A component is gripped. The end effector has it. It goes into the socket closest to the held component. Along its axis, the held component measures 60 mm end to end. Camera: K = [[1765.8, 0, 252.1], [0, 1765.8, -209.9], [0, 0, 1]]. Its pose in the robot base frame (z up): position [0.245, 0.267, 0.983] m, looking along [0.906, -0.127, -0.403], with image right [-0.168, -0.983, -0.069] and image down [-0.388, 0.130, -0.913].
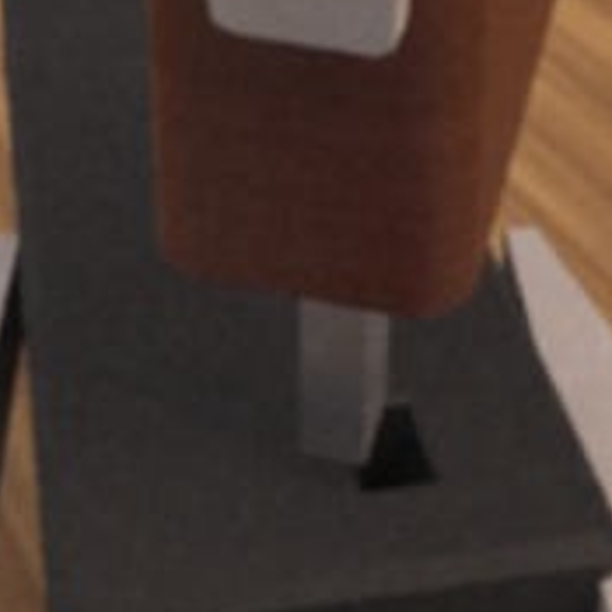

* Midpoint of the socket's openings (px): (348, 328)
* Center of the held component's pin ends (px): (383, 317)
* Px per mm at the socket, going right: 14.3
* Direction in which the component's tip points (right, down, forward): [0.02, 0.91, 0.41]
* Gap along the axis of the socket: 1.4 mm
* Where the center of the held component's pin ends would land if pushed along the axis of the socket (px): (382, 333)
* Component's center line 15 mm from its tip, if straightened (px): (389, 136)
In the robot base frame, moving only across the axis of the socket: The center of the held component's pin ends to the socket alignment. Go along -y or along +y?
+y
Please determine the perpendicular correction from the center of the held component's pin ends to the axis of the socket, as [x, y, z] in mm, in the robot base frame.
[1.0, 2.2, 0.1]
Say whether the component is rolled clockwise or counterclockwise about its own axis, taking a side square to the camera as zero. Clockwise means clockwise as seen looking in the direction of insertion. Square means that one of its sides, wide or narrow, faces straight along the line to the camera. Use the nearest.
Clockwise
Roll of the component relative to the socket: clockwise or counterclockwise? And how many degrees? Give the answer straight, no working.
Clockwise, 26°
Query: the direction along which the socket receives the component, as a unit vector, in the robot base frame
[0.00, 0.07, -1.00]
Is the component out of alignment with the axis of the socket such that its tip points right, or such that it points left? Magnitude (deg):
Right, 1°
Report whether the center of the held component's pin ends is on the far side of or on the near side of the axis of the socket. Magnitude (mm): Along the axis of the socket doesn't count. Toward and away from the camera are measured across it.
Near side, 0.4 mm
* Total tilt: 1°
